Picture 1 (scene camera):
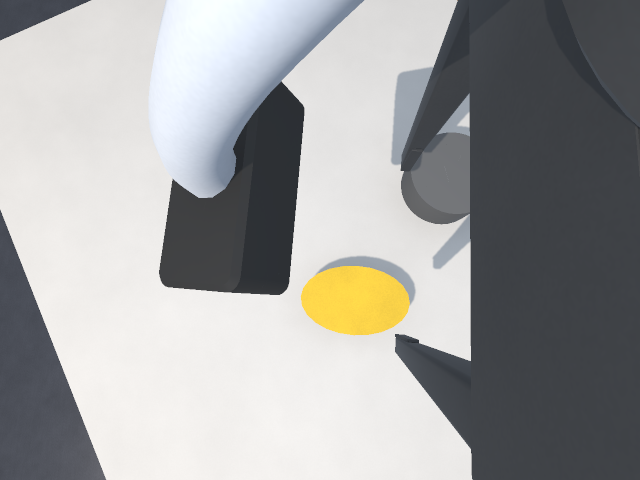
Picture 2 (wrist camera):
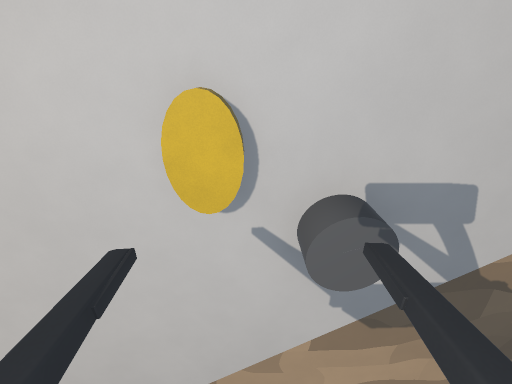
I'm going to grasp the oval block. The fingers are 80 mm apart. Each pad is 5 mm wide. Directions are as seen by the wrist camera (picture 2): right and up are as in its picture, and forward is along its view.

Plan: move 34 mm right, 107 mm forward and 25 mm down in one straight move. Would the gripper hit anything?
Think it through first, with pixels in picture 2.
Path of the gripper's tip: (251, 250) to (297, 248)
Height above the table: 71 mm to -15 mm
After 58 mm, a finger hits the cylinder at (354, 245).
Answer: Yes.
